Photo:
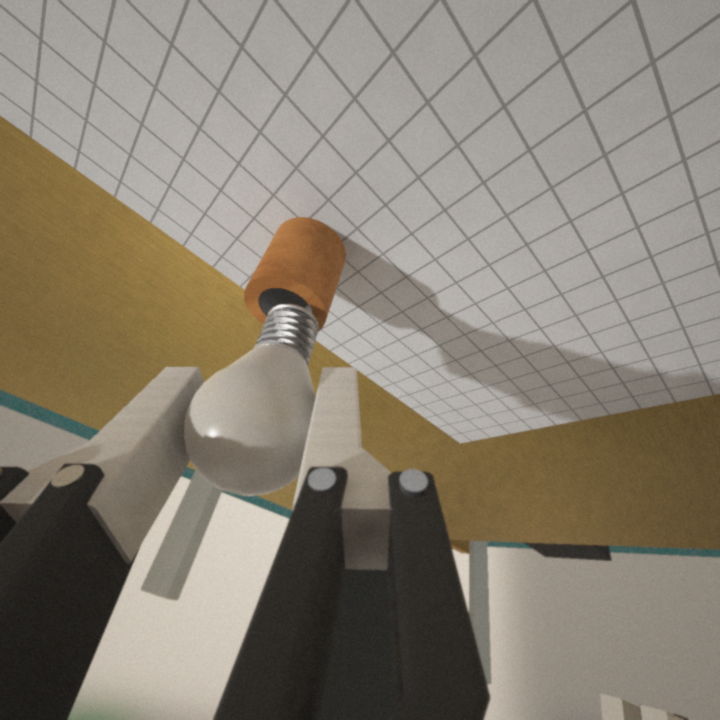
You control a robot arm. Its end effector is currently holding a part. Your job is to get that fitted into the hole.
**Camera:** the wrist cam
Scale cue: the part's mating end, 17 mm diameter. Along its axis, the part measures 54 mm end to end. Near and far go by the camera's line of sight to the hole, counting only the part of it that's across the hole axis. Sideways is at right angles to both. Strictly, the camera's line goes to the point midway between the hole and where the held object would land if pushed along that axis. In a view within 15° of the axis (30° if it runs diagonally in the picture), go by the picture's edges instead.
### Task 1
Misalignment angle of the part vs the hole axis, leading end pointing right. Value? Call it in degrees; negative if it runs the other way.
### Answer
-1
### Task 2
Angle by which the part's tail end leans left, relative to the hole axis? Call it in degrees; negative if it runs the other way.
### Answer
-1
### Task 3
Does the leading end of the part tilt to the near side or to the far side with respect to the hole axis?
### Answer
far side
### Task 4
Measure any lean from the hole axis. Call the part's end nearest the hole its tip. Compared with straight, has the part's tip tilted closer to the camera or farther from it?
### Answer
Farther from the camera.
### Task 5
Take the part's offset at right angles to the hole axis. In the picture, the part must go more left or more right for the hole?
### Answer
More left
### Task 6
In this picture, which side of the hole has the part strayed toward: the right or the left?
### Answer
It has strayed toward the right.
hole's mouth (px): [285, 308]
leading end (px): [294, 321]
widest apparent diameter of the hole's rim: 57 px
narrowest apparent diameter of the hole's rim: 35 px
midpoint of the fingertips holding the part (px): [265, 394]
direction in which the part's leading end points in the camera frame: [0.14, -0.79, 0.60]
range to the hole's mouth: 11.7 cm
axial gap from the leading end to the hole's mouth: 2.8 mm
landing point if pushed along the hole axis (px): [296, 315]
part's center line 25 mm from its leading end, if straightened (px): [268, 386]
